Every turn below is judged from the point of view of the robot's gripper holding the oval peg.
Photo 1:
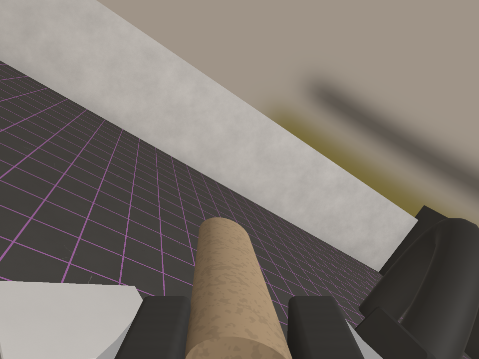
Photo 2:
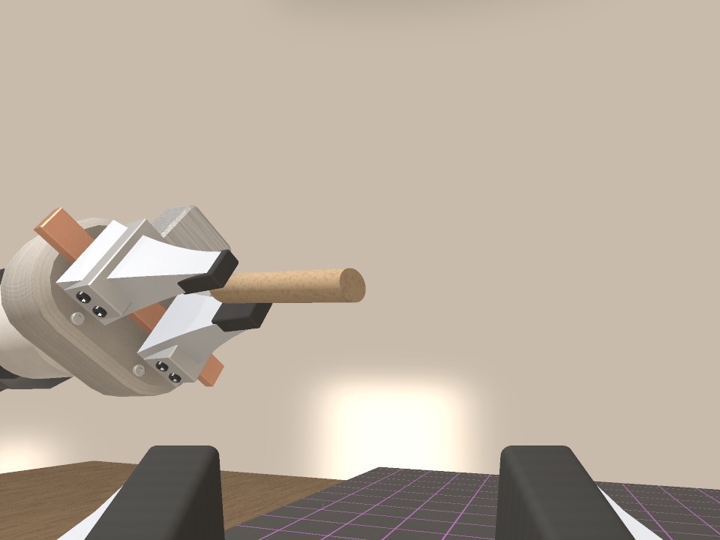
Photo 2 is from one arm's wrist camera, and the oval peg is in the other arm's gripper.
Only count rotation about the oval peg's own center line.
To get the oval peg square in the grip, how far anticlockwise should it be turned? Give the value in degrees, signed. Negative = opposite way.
27.6
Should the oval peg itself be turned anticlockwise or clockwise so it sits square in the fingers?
anticlockwise
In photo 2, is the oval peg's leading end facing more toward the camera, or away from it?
toward
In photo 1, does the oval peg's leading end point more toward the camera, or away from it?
away
